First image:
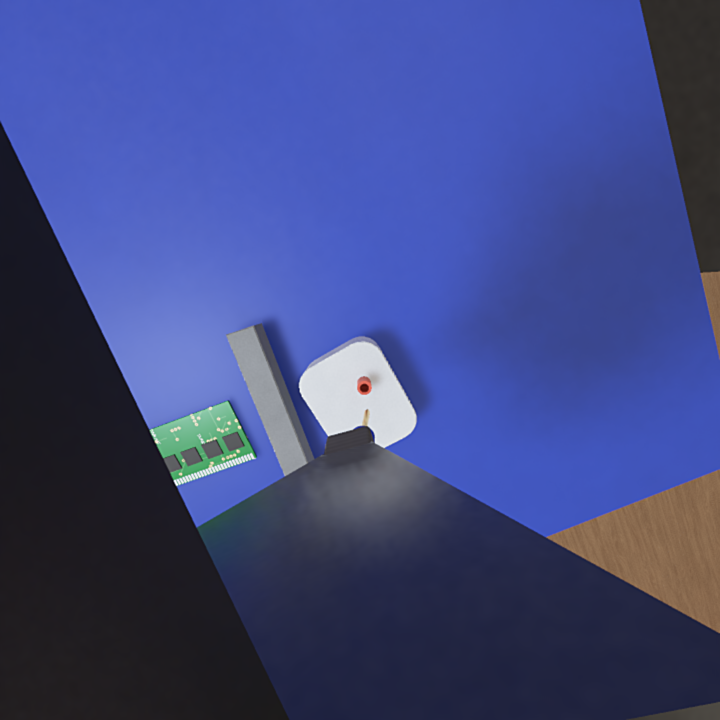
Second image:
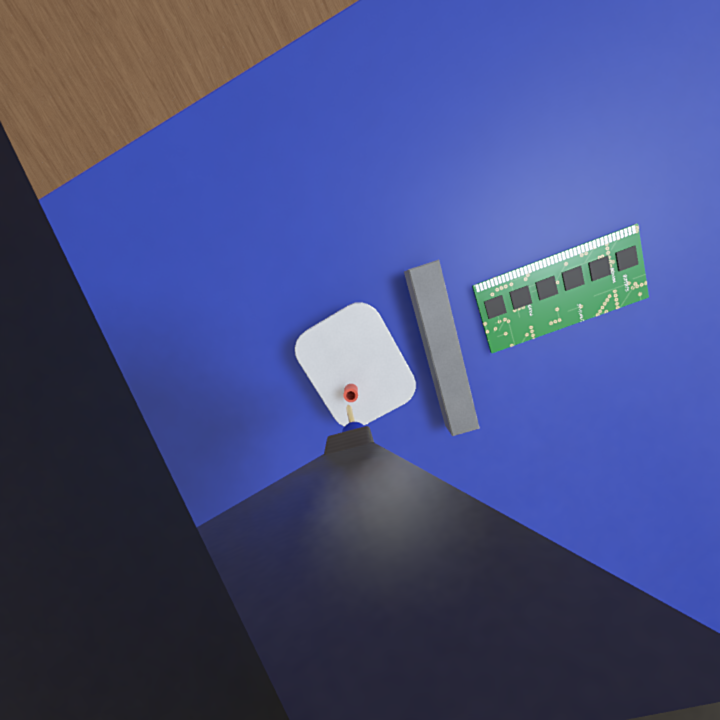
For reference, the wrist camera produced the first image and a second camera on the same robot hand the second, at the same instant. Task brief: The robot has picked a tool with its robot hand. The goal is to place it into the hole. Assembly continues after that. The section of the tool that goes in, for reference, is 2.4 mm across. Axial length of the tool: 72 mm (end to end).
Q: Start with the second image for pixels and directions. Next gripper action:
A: Swing the tool's rear end 6° left, pivoting on its tip. Move the tool 1.0 mm right and 2.9 mm away from the camera. Then push it straight in.
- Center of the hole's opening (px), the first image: (364, 388)
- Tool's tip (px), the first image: (367, 409)
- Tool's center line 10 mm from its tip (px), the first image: (366, 418)
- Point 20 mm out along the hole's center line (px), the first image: (365, 403)
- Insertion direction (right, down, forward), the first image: [0.00, -0.22, 0.97]
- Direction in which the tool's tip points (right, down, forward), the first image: [0.11, -0.21, 0.97]
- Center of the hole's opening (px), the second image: (350, 395)
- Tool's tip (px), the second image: (348, 404)
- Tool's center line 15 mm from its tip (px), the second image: (351, 419)
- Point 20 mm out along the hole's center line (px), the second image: (350, 411)
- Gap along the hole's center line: 19.5 mm
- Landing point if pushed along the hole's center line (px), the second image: (349, 389)
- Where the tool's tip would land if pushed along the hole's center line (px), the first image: (366, 393)
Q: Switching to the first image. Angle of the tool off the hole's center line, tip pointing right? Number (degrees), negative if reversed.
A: +6
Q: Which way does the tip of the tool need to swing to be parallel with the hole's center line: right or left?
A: Left
